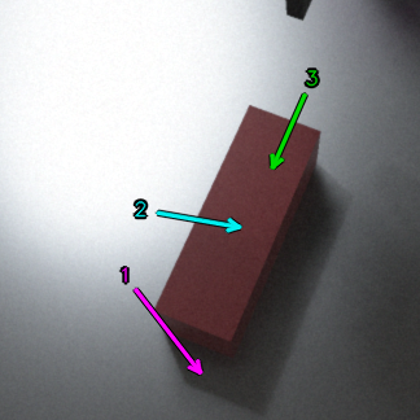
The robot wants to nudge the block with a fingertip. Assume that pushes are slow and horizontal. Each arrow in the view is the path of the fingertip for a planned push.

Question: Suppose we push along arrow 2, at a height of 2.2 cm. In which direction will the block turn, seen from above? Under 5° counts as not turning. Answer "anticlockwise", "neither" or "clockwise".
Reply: neither
